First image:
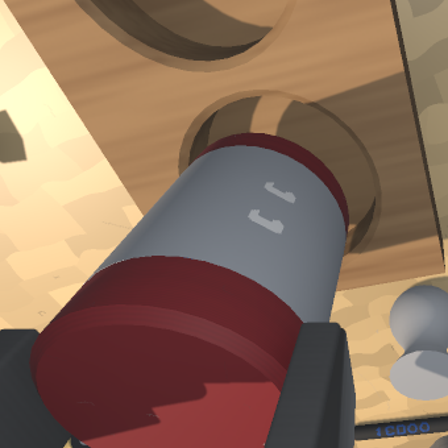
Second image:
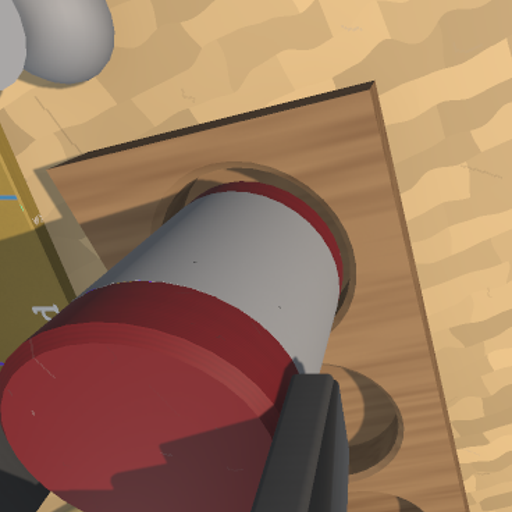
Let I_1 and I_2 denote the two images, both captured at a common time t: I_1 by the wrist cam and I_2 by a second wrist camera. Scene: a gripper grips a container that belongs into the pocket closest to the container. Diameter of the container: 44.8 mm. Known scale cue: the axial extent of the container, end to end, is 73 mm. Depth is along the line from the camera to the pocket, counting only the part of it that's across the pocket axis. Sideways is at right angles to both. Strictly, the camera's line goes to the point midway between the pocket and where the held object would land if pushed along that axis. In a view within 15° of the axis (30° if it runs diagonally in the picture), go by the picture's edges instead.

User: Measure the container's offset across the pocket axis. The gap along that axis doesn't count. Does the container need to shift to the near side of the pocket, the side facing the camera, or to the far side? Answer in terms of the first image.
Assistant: near

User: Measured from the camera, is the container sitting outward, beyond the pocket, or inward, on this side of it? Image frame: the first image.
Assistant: Outward

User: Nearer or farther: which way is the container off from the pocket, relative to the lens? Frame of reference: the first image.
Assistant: Farther

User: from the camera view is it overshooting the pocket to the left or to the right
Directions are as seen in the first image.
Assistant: to the left

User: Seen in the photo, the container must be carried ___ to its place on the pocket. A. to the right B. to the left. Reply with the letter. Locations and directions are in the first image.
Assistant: A
